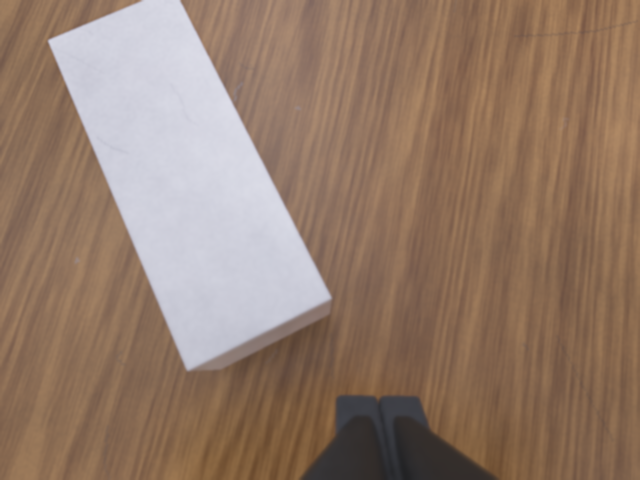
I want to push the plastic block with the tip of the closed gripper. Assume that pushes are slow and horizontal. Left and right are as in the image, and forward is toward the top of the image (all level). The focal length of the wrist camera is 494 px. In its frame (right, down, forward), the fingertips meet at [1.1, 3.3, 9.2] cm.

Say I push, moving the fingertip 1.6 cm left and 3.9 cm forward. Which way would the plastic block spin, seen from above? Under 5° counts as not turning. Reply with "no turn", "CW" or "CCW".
CCW
